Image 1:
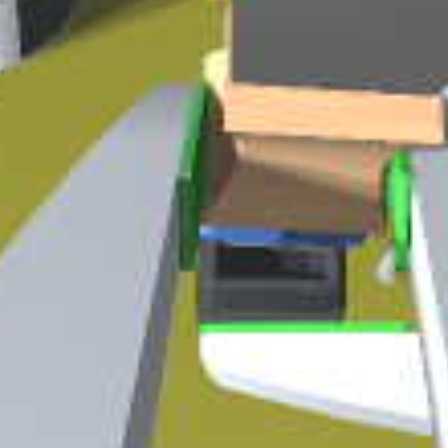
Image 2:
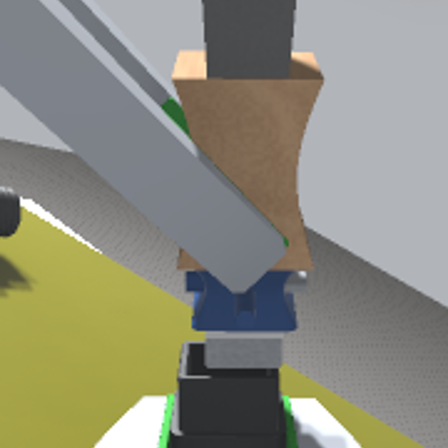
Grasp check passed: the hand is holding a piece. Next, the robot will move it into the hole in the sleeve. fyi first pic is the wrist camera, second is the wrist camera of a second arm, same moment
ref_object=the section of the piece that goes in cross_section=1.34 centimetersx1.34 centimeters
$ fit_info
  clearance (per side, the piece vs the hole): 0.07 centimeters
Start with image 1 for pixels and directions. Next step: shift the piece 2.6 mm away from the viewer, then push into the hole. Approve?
Not yet. That move goes the wrong way. Swing the piece's back end 6 degrees to the left, pivoting on its tip. Shift the piece 2.6 mm toward the viewer. Then push it straight in.
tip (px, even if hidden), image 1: (274, 200)
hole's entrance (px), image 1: (274, 223)
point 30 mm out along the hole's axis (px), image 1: (281, 138)
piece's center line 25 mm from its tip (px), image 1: (300, 130)
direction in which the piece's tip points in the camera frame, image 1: [-0.15, 0.42, 0.90]
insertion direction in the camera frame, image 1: [-0.06, 0.42, 0.90]
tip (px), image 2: (243, 351)
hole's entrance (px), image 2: (228, 358)
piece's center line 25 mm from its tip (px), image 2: (245, 220)
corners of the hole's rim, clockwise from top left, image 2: (190, 343), (267, 344), (270, 375), (186, 375)
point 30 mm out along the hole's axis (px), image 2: (229, 195)
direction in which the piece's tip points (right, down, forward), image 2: [-0.01, 0.86, 0.50]
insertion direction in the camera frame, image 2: [-0.01, 0.91, 0.42]
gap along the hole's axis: 1.5 mm
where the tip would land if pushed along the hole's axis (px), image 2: (243, 358)
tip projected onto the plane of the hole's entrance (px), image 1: (273, 204)
